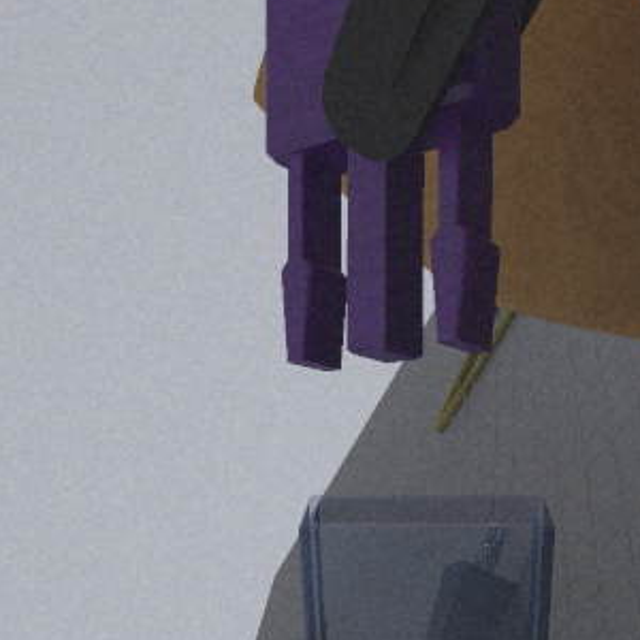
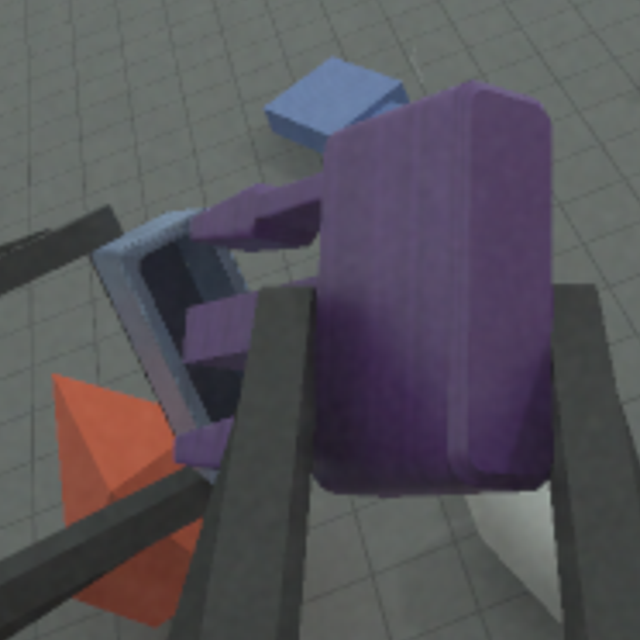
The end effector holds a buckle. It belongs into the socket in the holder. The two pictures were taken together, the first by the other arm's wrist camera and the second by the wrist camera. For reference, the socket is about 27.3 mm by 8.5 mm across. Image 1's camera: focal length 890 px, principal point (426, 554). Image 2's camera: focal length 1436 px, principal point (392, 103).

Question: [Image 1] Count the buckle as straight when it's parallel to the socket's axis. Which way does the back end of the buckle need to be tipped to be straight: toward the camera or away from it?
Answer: The back end needs to be tipped toward the camera.
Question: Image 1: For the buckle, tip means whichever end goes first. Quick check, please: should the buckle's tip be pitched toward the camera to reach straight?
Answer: No
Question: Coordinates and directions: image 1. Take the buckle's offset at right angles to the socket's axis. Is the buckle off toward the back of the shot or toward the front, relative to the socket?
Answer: Toward the front
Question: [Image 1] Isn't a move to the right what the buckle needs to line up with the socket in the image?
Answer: Yes
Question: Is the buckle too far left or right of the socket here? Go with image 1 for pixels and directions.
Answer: left
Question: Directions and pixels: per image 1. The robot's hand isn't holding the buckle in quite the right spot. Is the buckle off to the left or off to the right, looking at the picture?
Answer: It's off to the left.
